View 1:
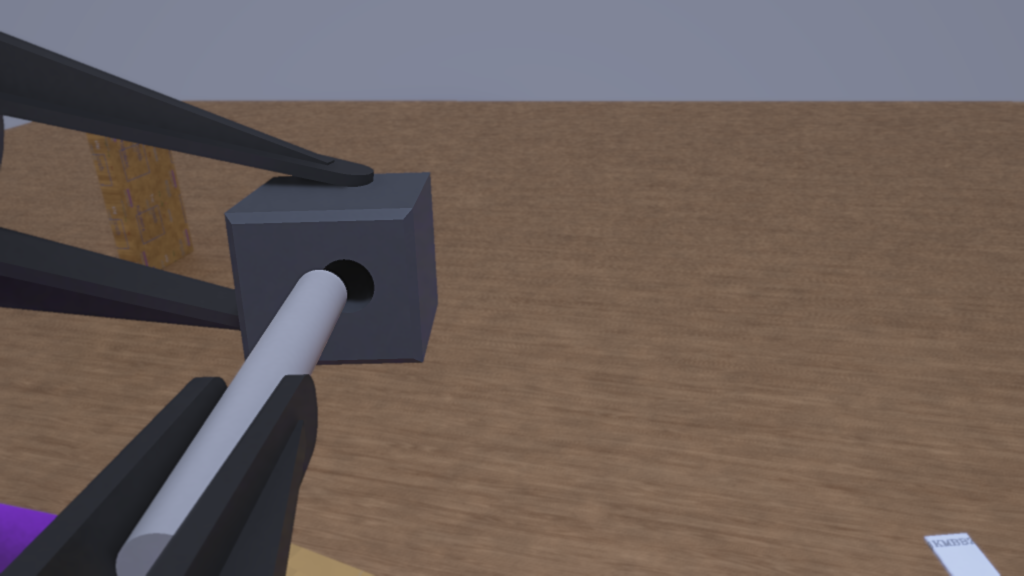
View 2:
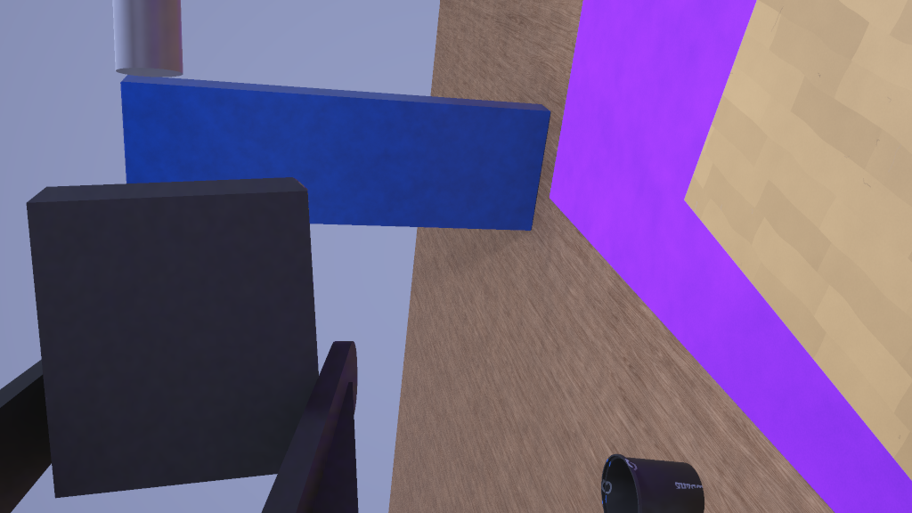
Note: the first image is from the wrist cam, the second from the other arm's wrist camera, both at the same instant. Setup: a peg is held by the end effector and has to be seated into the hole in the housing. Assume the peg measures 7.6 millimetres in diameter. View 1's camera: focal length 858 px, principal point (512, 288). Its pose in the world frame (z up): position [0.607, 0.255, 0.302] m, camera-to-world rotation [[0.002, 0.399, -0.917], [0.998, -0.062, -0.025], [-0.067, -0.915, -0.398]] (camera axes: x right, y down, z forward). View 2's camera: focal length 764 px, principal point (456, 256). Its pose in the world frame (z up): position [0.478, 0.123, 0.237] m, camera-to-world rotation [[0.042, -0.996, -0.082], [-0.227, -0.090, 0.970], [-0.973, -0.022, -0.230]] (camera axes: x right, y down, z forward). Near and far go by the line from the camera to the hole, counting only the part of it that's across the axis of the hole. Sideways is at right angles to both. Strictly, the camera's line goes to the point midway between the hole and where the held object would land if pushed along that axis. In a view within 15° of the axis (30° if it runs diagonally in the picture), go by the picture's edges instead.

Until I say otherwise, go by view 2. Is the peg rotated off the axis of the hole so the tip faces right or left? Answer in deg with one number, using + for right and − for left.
-2
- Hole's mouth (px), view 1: (346, 286)
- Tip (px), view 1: (321, 294)
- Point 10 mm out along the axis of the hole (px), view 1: (333, 307)
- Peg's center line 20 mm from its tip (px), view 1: (288, 351)
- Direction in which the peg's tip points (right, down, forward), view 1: [0.00, -0.36, 0.93]
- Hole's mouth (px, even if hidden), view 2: (188, 182)
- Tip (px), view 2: (149, 72)
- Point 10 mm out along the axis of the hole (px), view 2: (181, 101)
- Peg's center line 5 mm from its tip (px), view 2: (148, 30)
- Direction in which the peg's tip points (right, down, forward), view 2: [0.00, 1.00, 0.09]
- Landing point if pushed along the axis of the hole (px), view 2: (158, 183)
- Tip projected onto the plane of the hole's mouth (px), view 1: (338, 267)

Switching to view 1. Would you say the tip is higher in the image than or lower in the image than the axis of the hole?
Higher
